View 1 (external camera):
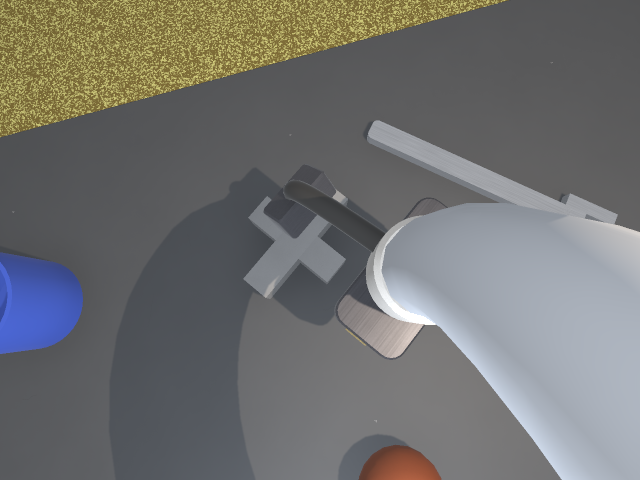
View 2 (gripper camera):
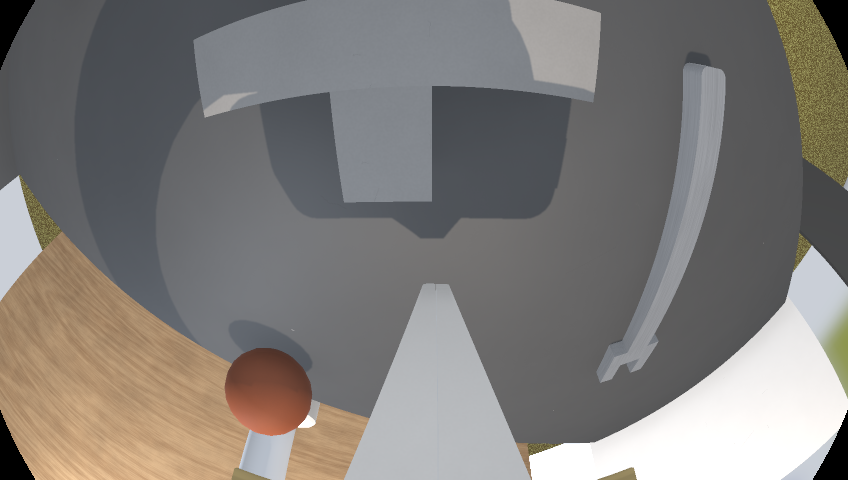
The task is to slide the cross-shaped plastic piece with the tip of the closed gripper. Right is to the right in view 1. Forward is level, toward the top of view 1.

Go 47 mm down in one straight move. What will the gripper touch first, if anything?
The table
